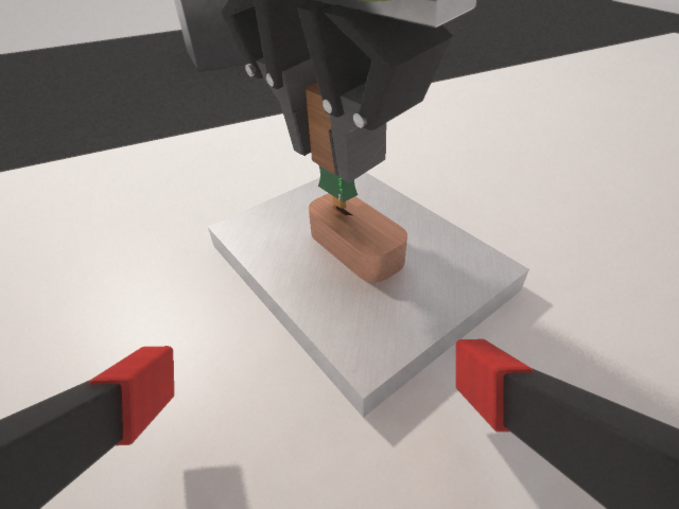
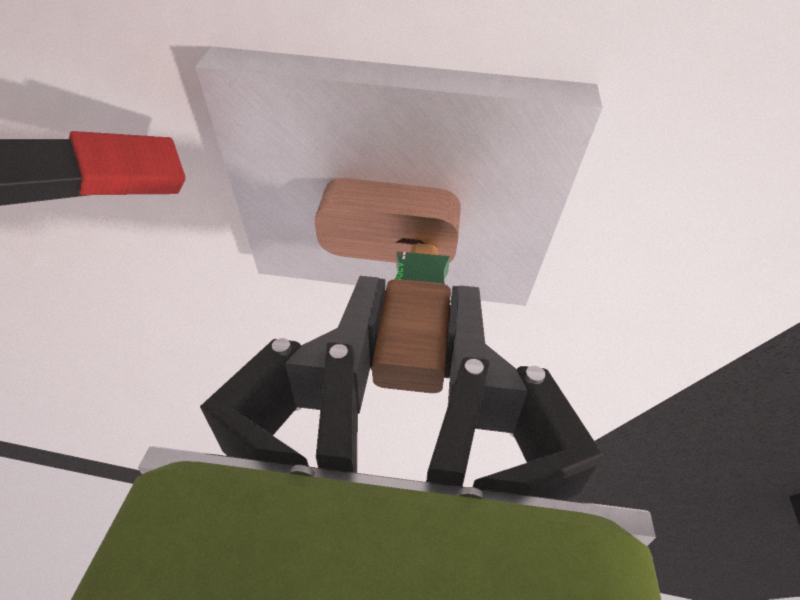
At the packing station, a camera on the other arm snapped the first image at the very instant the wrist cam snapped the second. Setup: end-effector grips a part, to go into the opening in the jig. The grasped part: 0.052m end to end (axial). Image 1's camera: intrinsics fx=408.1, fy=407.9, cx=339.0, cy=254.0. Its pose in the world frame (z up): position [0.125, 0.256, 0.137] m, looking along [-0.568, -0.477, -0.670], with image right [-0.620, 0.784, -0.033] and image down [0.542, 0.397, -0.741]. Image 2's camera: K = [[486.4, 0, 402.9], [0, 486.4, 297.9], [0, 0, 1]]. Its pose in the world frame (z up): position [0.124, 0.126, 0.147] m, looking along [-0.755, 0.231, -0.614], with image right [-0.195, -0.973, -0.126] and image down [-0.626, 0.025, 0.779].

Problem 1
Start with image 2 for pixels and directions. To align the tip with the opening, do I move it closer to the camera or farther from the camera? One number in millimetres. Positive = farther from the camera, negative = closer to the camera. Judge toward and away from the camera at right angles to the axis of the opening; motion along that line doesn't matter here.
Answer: -0.8

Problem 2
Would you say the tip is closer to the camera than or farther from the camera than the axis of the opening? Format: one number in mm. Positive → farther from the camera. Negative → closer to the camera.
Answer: 0.8

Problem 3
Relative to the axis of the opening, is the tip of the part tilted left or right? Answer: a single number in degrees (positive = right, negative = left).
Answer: 0

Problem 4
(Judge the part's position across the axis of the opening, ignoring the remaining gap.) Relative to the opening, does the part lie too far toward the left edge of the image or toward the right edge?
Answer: It lies too far toward the right edge.
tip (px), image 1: (338, 205)
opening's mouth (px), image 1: (342, 210)
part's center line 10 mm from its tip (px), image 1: (337, 186)
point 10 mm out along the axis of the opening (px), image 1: (342, 192)
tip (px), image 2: (424, 245)
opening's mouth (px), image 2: (411, 241)
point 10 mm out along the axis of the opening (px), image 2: (408, 262)
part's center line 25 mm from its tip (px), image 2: (417, 302)
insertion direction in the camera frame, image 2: [0.13, -0.78, 0.61]
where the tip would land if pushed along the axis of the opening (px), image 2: (424, 245)
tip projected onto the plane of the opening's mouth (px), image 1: (338, 205)
